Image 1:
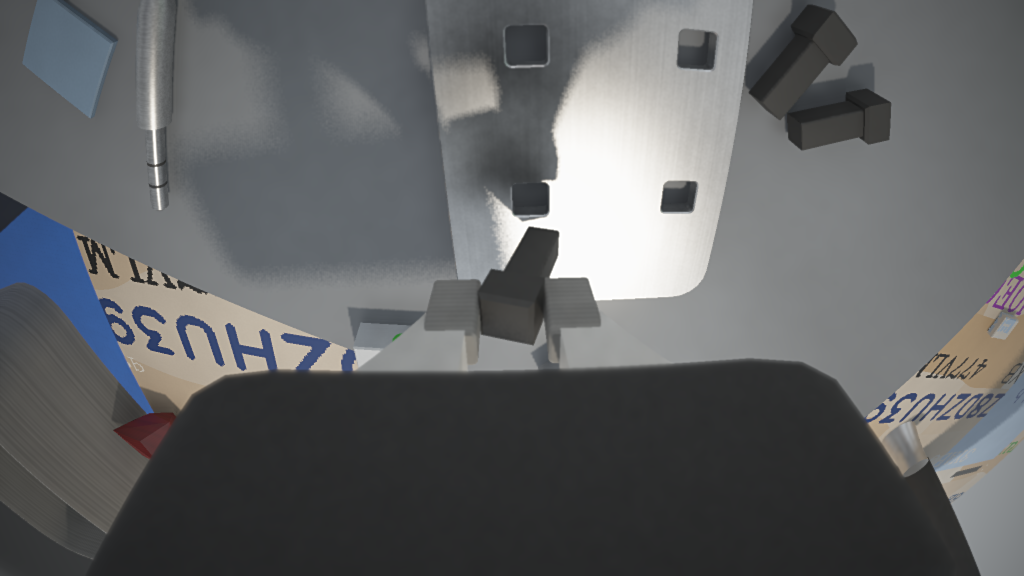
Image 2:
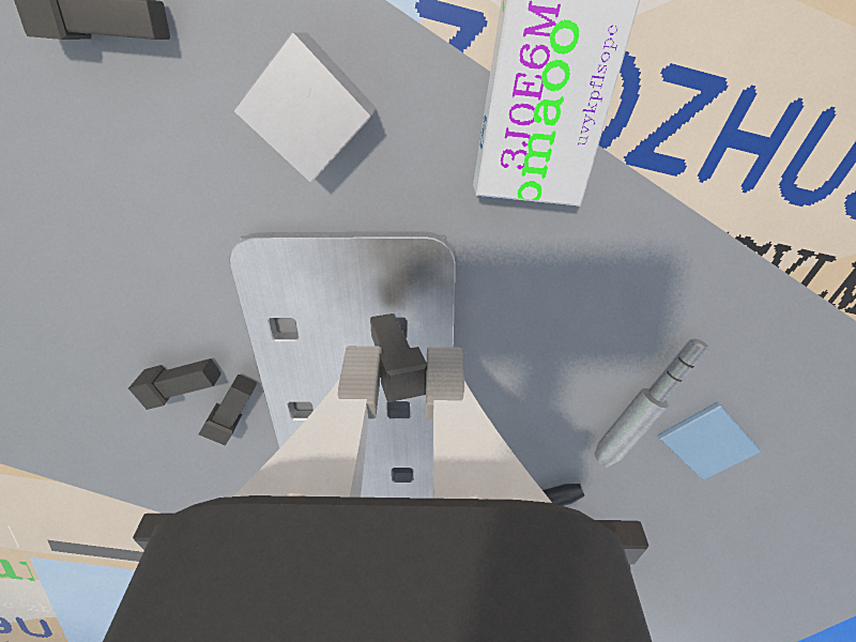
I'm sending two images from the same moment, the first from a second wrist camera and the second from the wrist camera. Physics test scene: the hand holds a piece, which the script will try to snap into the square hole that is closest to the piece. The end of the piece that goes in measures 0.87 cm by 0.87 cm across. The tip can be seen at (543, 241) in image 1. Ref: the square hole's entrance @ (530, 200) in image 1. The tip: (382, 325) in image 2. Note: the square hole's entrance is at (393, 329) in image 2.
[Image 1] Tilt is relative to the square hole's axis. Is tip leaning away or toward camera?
away
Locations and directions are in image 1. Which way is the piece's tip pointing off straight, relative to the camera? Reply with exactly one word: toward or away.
away
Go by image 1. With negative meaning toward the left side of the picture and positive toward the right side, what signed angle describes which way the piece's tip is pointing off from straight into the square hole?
+17.8°
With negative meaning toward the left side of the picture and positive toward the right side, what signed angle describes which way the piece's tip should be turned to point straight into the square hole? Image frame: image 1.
-17.8°
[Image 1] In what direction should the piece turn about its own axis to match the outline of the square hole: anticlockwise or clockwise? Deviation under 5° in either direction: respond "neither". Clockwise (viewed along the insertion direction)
neither
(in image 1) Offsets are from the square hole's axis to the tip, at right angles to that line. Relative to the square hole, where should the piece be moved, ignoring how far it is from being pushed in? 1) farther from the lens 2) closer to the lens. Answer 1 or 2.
2
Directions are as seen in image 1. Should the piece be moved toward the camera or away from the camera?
toward the camera
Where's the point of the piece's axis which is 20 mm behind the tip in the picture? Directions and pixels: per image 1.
(521, 286)
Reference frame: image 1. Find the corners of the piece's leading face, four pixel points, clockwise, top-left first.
(527, 224), (560, 229), (558, 258), (527, 252)
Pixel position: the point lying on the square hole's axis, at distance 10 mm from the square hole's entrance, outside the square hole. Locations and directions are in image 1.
(532, 219)
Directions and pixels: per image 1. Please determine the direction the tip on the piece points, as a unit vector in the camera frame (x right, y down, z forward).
[0.30, -0.59, 0.75]
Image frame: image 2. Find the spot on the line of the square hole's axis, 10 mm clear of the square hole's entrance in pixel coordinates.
(391, 344)
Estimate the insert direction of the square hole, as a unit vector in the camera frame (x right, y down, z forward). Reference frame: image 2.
[0.01, -0.54, 0.84]
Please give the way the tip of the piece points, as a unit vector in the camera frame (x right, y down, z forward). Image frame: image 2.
[-0.30, -0.53, 0.79]
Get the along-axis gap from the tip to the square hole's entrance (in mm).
8.9
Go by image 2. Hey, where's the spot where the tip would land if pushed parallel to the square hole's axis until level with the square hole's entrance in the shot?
(385, 311)
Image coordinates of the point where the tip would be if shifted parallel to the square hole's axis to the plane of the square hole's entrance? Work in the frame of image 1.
(541, 223)
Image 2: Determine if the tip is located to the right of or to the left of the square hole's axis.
Left
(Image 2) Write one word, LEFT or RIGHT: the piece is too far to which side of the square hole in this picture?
LEFT
